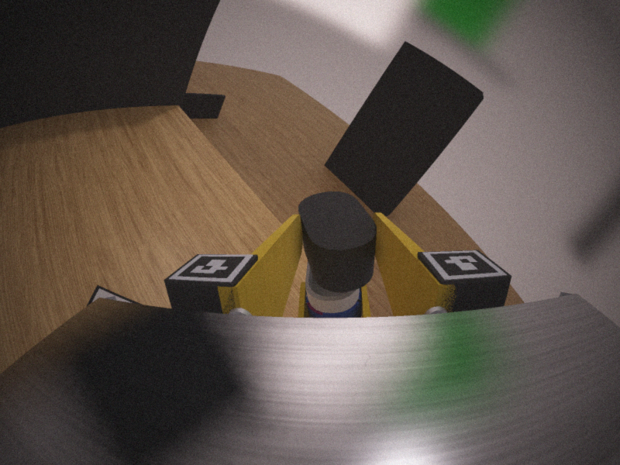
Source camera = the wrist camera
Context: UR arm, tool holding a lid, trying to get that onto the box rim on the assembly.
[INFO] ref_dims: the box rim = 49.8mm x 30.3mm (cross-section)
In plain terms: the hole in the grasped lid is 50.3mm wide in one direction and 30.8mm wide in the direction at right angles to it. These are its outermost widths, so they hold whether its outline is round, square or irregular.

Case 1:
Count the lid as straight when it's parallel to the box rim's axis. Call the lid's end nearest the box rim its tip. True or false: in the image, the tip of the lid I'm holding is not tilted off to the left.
False
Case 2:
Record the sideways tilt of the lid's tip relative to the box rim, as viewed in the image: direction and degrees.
Left, 2.1°
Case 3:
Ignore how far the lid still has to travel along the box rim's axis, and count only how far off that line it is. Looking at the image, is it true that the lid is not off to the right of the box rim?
No
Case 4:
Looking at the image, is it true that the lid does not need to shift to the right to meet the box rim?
Yes
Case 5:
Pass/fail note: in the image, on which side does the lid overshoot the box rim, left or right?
Right
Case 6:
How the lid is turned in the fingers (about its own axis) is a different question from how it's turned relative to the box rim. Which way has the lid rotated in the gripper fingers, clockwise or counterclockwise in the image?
Counterclockwise
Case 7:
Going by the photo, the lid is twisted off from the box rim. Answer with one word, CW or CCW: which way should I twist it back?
CW
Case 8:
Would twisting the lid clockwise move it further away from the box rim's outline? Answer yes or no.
No
